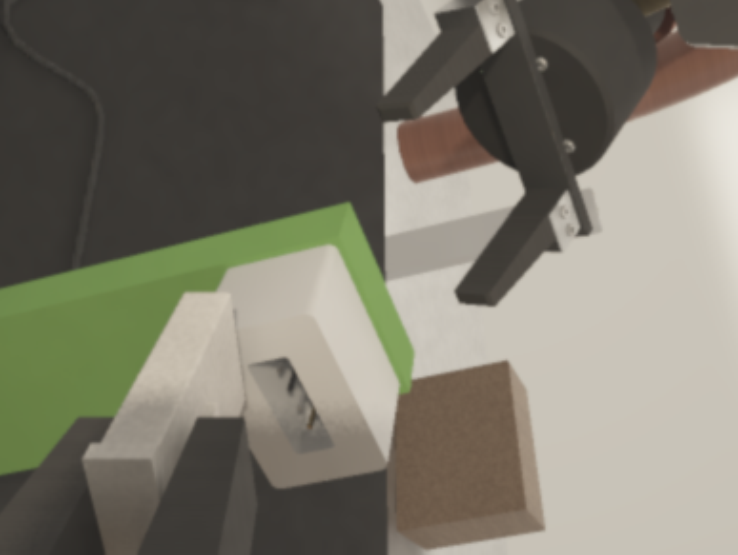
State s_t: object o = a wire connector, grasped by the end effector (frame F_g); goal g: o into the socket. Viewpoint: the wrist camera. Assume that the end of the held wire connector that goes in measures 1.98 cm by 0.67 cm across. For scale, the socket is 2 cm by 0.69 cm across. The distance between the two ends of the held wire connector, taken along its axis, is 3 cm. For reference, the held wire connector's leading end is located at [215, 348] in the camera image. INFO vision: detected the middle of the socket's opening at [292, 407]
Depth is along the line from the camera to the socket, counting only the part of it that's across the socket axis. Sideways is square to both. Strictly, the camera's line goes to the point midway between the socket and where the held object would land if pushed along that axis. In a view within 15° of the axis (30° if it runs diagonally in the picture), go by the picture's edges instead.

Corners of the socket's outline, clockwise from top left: [246, 365], [287, 356], [335, 447], [296, 454]
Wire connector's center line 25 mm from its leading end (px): [149, 495]
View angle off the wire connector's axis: 43°
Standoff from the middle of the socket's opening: 3 mm
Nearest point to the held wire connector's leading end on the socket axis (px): [287, 422]
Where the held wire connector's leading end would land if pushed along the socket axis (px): [222, 333]
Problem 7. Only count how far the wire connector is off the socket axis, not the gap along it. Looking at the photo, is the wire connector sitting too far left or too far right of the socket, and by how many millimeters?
Too far left, 14 mm
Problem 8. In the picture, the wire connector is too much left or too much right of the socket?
Too much left
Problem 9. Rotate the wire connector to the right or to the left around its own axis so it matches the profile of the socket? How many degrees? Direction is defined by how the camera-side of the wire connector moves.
Left, 17°
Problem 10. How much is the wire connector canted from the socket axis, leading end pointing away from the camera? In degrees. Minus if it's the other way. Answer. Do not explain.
+4
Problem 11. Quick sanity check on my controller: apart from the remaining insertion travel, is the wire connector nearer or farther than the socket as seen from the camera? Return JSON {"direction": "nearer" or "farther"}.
{"direction": "nearer"}
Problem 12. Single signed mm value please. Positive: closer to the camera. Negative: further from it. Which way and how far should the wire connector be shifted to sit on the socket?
-10
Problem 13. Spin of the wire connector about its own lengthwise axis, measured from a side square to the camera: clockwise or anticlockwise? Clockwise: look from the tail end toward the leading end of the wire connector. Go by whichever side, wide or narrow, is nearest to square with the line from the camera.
Anticlockwise
